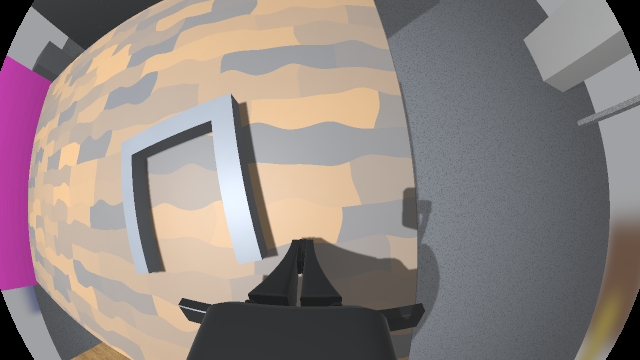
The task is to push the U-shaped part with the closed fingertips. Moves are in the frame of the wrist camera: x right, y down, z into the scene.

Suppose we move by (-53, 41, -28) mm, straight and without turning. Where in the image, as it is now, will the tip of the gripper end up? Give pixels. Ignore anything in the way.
(222, 309)

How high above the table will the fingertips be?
32 mm

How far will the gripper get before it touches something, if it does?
All the way

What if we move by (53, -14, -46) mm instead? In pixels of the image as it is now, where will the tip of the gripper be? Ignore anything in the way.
(404, 243)
